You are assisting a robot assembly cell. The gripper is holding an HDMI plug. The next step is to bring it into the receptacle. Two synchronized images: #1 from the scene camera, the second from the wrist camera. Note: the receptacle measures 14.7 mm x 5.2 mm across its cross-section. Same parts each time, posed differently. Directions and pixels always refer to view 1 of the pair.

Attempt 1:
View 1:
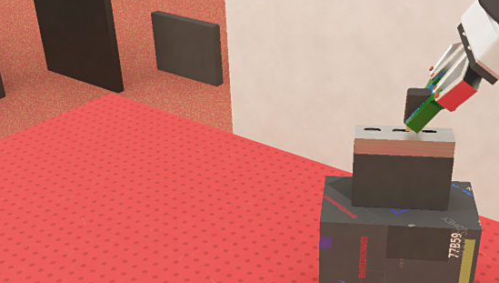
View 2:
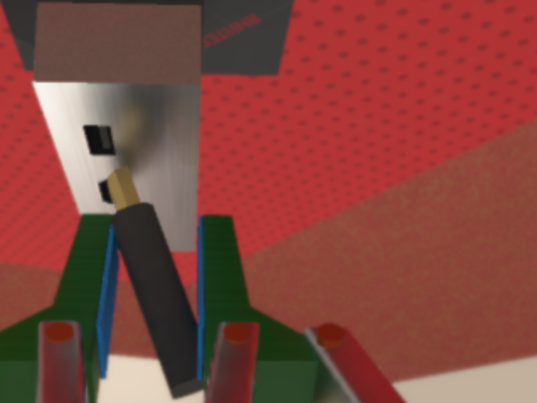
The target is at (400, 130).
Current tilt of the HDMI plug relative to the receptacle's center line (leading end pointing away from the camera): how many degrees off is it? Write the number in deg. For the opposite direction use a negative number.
20.0
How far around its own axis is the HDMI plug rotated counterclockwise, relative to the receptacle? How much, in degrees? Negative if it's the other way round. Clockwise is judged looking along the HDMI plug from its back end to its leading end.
0.0
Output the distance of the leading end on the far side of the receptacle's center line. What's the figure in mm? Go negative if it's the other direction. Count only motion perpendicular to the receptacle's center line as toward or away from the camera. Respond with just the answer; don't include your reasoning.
-2

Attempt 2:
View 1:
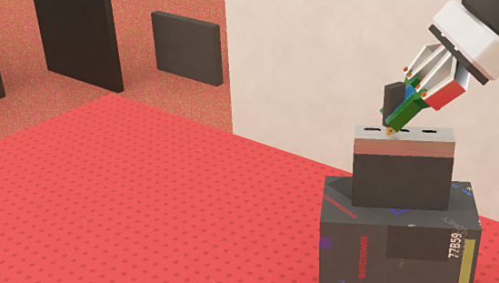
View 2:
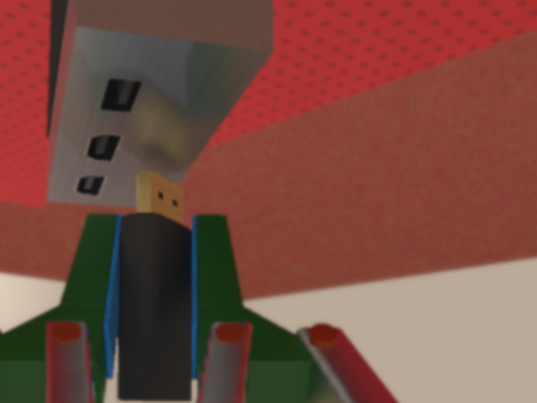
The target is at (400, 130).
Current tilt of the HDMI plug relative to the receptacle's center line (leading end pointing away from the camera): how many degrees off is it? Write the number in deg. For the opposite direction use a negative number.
0.0
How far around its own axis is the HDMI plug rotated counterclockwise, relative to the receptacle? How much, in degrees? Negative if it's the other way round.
39.0
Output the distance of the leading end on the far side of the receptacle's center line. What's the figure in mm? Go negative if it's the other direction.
-13

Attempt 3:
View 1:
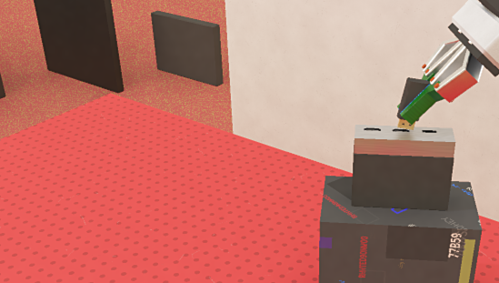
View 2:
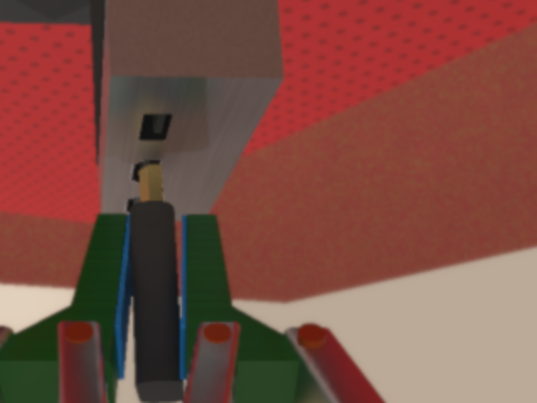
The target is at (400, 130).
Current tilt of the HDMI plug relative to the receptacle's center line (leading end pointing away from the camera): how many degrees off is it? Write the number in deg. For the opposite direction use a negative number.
-2.1
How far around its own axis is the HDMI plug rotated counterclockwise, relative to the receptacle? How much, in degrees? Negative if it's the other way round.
7.1
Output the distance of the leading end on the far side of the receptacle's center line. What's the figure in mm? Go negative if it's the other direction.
-1

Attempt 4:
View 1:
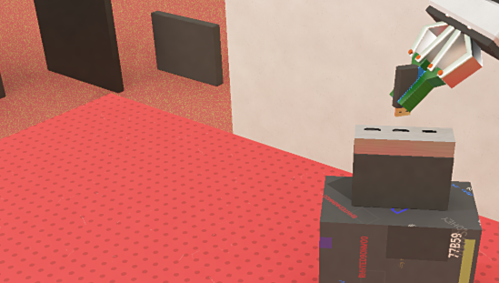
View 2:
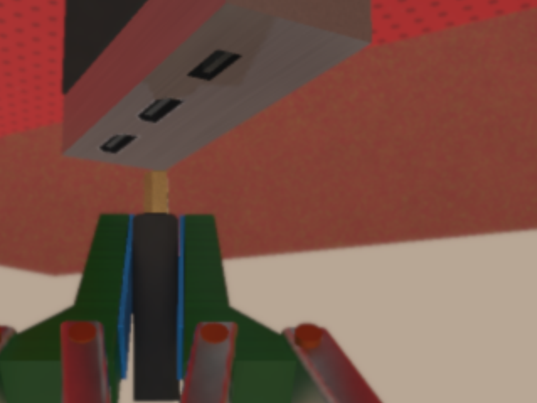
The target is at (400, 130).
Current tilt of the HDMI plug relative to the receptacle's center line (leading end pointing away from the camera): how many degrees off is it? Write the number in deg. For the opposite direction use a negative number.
1.0
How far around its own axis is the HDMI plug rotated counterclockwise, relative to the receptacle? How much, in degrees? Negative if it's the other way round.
25.3

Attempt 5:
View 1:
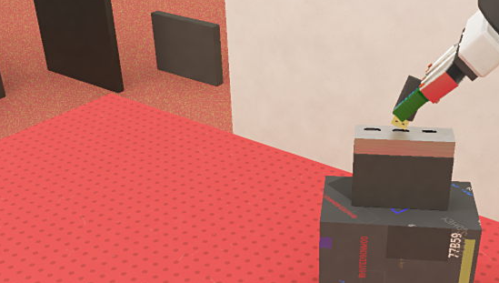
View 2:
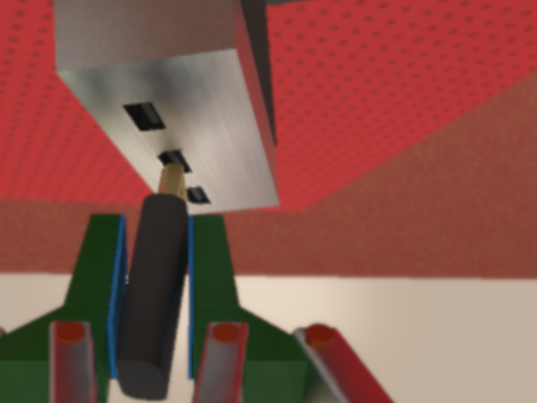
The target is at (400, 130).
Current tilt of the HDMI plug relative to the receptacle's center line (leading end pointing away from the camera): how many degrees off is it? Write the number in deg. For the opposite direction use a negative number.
-9.0
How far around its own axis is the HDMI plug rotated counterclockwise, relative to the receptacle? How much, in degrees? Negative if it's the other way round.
-5.8
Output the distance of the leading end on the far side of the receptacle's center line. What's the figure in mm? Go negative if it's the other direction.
0
